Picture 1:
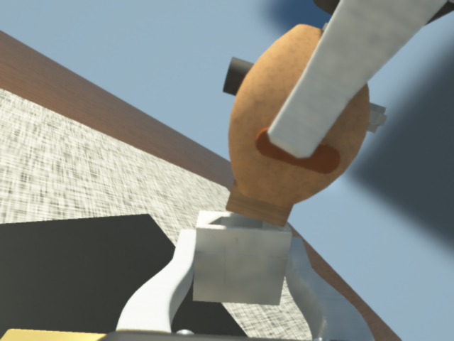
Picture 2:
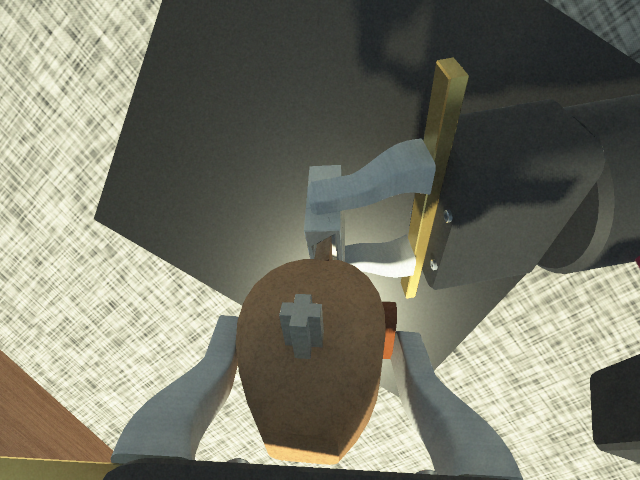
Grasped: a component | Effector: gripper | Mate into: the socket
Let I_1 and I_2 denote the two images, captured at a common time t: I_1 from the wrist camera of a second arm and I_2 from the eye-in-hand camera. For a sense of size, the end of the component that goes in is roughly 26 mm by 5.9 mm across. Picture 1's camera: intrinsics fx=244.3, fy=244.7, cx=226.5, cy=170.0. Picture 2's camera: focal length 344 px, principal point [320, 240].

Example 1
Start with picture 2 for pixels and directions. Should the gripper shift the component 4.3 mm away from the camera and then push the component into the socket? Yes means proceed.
No. Swing the component's tail end 3° right and 12° away from the camera, pivoting on its tip. Then make that move, and slide it straight in.
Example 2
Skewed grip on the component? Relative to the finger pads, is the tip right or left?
right
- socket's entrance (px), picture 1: [243, 220]
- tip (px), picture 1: [254, 216]
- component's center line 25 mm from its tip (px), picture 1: [274, 160]
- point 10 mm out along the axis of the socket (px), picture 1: [245, 199]
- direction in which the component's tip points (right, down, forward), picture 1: [-0.29, 0.92, 0.25]
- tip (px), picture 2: [325, 258]
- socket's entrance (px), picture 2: [326, 259]
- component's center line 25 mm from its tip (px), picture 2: [319, 307]
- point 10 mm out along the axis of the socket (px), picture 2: [325, 279]
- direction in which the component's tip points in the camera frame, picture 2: [0.10, -0.65, 0.76]
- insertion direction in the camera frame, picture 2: [0.04, -0.80, 0.60]
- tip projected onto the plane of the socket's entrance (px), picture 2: [325, 253]
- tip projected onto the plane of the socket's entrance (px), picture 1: [253, 221]
